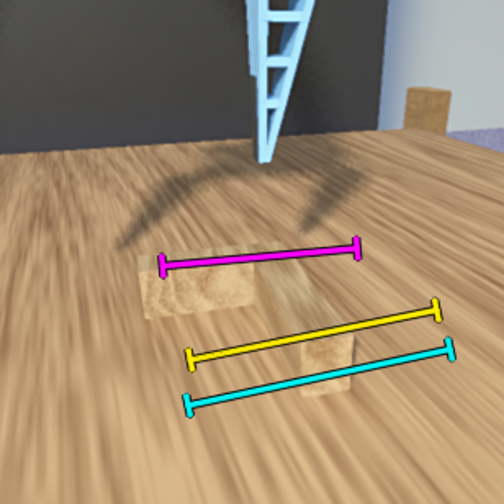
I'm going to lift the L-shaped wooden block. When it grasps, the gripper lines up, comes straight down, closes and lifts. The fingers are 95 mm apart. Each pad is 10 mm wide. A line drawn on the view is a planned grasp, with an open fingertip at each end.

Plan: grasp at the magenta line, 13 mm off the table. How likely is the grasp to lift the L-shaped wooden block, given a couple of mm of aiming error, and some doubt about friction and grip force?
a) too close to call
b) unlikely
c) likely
b
